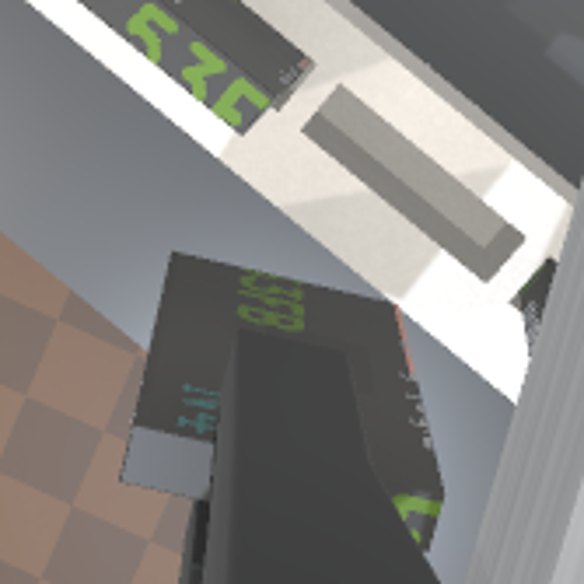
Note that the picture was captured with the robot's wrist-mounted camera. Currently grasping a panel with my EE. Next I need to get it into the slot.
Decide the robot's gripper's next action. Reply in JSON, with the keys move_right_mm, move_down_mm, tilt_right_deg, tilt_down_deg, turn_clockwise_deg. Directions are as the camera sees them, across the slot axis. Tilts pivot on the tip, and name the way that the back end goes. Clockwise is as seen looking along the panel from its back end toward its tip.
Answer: {"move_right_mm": 14.8, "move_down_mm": -11.9, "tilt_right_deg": -6, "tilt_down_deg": -4, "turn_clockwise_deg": 25}
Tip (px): (279, 298)
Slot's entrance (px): (413, 184)
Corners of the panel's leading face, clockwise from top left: (171, 250), (398, 303), (386, 347), (160, 294)
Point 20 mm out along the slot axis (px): (408, 214)
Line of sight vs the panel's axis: 17 degrees
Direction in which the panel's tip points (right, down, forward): [0.00, -0.22, 0.97]
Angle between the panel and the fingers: 0 degrees
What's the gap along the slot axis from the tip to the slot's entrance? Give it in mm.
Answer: Hard to tell from nearly end-on: about 0 to 19 mm. A side view would help.
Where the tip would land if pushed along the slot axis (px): (288, 279)
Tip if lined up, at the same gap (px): (411, 198)
